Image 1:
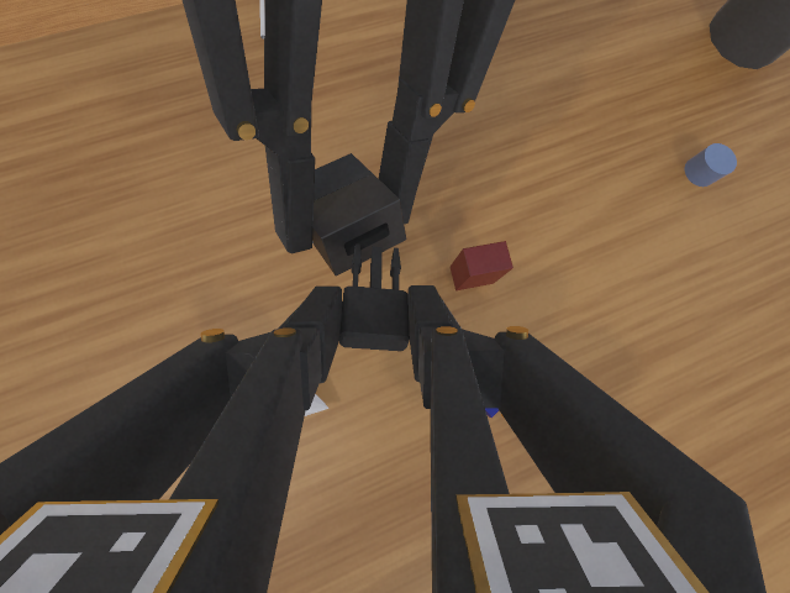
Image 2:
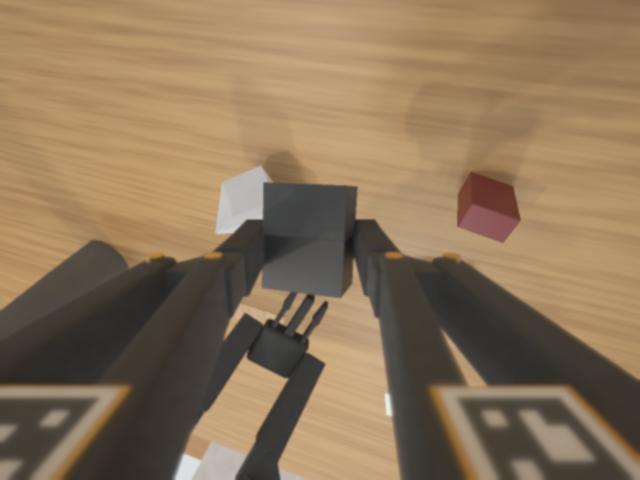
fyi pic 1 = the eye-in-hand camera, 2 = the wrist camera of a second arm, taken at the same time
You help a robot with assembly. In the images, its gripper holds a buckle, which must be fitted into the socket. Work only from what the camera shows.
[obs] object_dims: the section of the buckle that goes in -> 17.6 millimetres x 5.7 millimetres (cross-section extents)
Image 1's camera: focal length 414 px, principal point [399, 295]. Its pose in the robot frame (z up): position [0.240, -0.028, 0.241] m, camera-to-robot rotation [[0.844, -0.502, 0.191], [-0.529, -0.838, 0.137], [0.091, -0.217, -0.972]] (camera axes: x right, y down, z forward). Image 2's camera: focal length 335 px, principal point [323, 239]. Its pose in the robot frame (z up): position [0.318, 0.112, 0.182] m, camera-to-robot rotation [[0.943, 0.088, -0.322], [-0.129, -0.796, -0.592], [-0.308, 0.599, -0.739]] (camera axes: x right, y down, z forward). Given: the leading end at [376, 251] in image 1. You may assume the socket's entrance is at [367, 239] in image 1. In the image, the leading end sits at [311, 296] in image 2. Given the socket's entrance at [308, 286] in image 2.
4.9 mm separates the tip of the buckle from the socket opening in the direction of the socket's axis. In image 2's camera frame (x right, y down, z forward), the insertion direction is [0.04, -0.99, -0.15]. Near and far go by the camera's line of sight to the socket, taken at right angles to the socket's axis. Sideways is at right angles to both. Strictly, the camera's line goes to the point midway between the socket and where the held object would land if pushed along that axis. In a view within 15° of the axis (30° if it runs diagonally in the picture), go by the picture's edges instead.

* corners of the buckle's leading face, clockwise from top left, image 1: [355, 243], [398, 247], [396, 258], [354, 254]
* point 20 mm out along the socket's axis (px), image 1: [394, 270]
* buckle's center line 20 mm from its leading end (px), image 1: [375, 293]
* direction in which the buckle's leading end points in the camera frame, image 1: [-0.02, -0.79, 0.62]
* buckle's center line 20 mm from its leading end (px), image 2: [289, 331]
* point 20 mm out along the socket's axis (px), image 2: [307, 333]
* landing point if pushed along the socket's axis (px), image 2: [312, 284]
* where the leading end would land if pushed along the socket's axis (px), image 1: [370, 243]
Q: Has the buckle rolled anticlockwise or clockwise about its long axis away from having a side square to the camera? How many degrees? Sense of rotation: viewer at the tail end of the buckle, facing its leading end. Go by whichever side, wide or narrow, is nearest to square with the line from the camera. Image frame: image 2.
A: 11° clockwise
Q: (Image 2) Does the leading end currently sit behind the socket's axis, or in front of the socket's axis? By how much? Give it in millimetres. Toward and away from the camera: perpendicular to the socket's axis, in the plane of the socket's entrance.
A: 2.4 mm behind
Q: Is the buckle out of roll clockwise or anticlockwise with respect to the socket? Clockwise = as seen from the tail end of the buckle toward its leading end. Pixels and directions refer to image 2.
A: clockwise
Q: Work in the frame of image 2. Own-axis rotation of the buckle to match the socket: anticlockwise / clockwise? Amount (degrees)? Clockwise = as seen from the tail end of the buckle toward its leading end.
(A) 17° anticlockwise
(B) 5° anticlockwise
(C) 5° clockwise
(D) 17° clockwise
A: A
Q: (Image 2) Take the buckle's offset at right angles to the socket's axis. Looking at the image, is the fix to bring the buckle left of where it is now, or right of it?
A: The fix is to bring it left.
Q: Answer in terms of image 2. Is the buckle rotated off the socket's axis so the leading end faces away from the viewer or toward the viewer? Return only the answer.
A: toward
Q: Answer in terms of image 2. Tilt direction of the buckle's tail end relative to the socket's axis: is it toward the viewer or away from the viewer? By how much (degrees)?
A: 12° away
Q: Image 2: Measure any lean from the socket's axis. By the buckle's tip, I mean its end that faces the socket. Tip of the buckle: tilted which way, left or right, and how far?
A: 28° to the right
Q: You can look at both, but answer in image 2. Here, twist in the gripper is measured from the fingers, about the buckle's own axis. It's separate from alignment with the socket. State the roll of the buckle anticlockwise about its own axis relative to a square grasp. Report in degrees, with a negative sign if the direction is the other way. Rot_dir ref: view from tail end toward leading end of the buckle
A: -9
